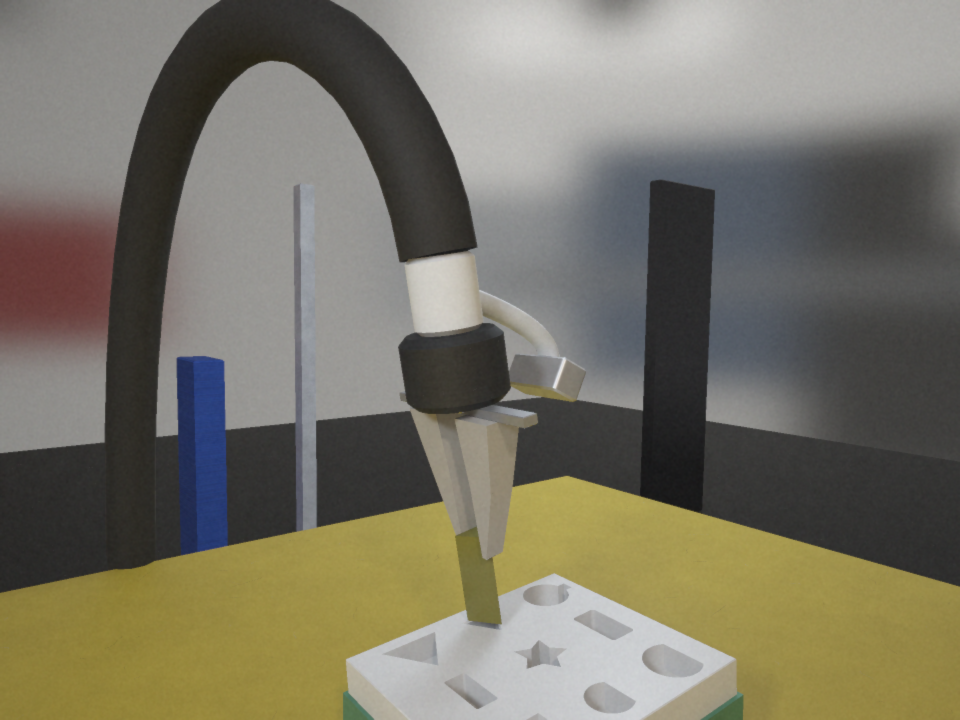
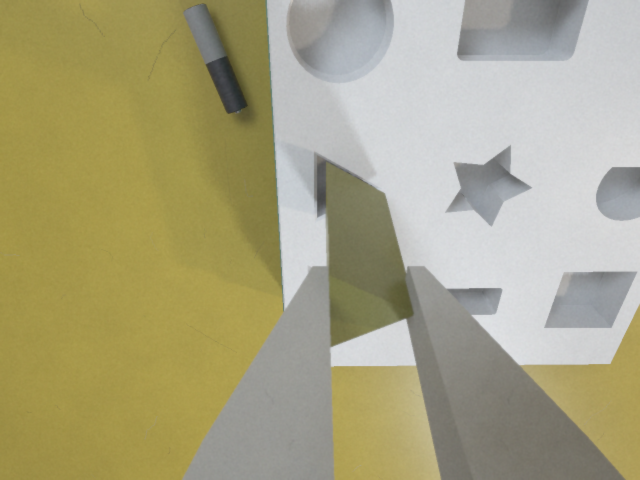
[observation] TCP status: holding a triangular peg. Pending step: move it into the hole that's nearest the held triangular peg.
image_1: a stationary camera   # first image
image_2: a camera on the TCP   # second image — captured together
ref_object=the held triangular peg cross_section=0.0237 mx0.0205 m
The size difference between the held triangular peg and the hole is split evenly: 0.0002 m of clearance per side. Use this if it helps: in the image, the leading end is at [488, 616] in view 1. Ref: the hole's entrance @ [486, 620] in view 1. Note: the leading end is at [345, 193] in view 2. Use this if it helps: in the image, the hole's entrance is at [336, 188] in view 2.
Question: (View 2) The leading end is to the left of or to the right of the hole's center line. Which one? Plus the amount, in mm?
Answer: right, 2.9 mm

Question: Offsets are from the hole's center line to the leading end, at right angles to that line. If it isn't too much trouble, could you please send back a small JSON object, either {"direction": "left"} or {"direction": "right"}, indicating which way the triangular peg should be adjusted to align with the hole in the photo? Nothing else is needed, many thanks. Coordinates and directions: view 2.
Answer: {"direction": "left"}

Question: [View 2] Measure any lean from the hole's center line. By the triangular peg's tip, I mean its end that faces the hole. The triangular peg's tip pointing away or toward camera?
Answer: toward

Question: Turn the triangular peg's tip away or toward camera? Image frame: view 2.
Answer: away

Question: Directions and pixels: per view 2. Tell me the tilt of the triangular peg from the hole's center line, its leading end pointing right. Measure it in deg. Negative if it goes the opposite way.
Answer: 1

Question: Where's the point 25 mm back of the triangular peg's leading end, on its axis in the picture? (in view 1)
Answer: [483, 580]

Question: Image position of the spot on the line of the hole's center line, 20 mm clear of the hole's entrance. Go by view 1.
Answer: [484, 591]

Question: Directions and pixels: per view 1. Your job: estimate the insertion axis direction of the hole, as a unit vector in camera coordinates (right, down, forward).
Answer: [0.06, 0.99, 0.13]

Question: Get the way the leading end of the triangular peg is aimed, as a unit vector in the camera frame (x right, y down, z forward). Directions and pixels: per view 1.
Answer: [0.13, 0.97, 0.18]

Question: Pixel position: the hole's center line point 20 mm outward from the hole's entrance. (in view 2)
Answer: [339, 214]

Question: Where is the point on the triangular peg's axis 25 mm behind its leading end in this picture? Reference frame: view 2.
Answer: [349, 234]

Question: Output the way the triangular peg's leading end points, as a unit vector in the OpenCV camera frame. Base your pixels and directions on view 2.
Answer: [0.00, -0.58, 0.82]

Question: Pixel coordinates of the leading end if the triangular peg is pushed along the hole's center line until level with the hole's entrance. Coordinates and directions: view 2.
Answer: [344, 188]

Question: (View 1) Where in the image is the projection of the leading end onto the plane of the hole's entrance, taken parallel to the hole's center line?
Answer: [489, 622]

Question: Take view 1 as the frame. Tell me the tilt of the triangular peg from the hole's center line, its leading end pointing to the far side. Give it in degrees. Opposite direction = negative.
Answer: 2

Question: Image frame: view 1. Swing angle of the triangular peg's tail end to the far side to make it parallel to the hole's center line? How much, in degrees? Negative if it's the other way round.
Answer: 2
